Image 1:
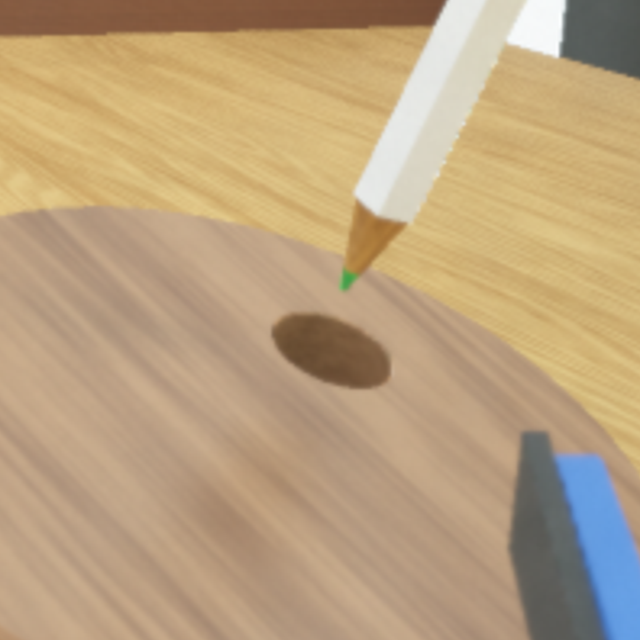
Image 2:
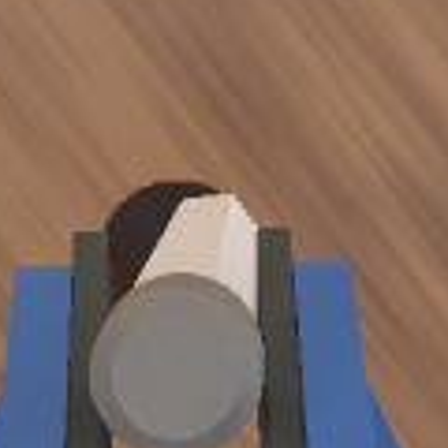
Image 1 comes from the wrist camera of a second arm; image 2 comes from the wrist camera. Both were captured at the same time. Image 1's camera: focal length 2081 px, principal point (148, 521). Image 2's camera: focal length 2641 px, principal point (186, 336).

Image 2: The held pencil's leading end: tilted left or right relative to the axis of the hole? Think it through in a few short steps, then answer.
Leading end at (215, 229)
50 mm back along its center line: (201, 280)
If it were straight, that would be at (247, 319)
The difference has a component of 46.1 px left
At about 16.61 px/mm, that's 46.1 / 16.61 = 2.8 mm
Its rear end leans asin(2.8 / 50) = 3° that way, so its leading end points right
So: Right
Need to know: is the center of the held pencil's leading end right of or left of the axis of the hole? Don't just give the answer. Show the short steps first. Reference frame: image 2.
Leading end at (215, 229), hole at (177, 260)
Gap along the axis ≈ 9.5 mm
Pushed straight in, it lands at (210, 216)
Its miss has a component of 32.8 px right
Scale that way ≈ 12.1 px/mm
Offset = 32.8 / 12.1 = 2.7 mm
So: Right
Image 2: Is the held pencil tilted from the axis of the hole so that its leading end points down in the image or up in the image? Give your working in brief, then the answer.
Leading end at (215, 229)
50 mm back along its center line: (201, 280)
If it were straight, that would be at (247, 319)
The difference has a component of 38.4 px up in the image
At about 16.47 px/mm, that's 38.4 / 16.47 = 2.3 mm
Its rear end leans asin(2.3 / 50) = 3° that way, so its leading end points down in the image
So: Down
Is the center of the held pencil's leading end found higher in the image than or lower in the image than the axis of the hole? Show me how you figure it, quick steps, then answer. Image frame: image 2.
Leading end at (215, 229), hole at (177, 260)
Gap along the axis ≈ 9.5 mm
Pushed straight in, it lands at (210, 216)
Its miss has a component of 44.1 px up in the image
Scale that way ≈ 12.04 px/mm
Offset = 44.1 / 12.04 = 3.7 mm
So: Higher
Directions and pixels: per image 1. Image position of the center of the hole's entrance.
(333, 349)
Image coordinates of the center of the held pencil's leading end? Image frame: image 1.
(342, 289)
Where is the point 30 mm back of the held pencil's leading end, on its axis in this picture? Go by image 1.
(468, 39)
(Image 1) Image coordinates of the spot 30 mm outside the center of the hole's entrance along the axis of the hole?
(435, 104)
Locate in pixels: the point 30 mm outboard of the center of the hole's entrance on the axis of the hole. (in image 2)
(188, 311)
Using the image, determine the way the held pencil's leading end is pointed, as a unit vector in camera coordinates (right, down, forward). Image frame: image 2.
[0.03, -0.10, 0.99]
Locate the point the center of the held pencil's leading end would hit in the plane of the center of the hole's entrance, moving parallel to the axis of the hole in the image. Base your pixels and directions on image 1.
(312, 363)
